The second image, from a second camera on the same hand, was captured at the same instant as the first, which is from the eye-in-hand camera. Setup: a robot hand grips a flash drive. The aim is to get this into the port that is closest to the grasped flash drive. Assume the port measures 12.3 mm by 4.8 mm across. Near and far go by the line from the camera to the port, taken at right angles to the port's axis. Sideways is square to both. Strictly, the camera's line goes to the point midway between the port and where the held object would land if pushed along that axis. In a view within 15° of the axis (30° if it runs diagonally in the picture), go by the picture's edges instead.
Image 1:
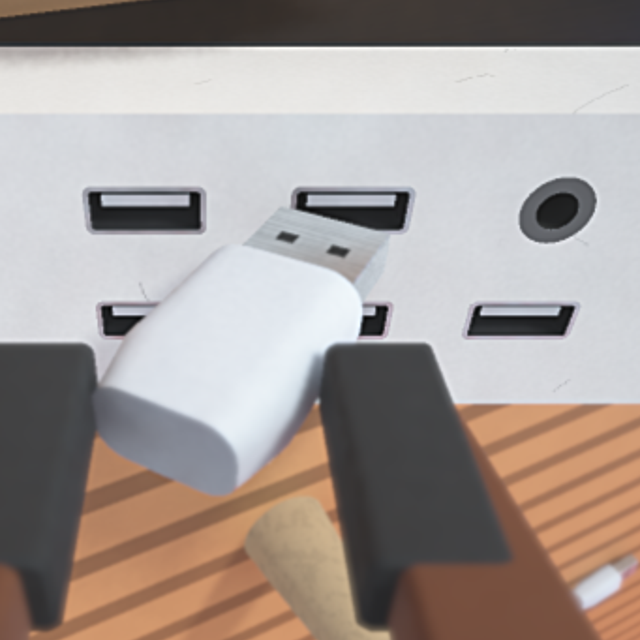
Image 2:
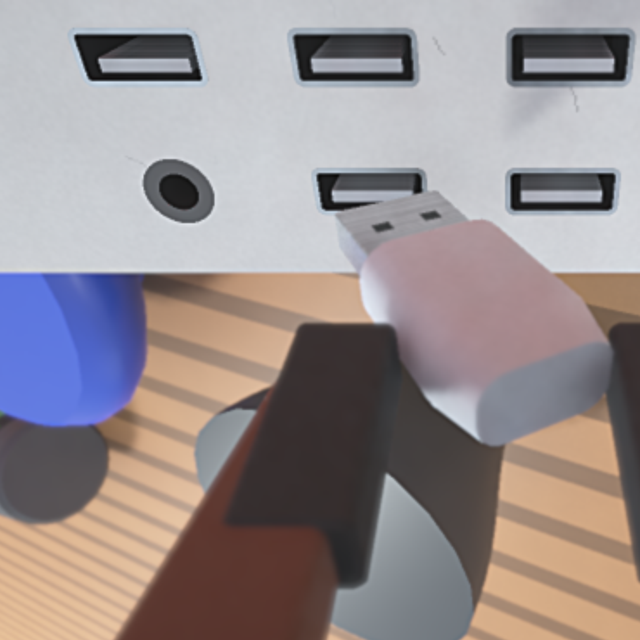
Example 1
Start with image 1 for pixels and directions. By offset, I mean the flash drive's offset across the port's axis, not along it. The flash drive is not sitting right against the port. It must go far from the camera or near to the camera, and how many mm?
Far from the camera, by 1.3 mm.
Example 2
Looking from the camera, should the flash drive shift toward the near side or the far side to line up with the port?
Far side
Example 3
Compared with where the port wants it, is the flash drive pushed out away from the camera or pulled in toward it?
Pulled in
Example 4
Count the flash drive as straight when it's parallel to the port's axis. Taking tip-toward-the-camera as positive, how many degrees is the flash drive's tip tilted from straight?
-11 degrees
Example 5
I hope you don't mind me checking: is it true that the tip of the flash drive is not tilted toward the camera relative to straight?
Yes
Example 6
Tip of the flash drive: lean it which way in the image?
Left
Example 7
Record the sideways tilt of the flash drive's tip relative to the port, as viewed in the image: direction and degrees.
Right, 27°
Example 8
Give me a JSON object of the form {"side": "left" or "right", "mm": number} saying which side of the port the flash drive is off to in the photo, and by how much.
{"side": "left", "mm": 2.7}
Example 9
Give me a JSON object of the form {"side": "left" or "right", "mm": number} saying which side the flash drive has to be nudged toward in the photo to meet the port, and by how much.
{"side": "right", "mm": 2.7}
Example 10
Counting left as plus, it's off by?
2.7 mm
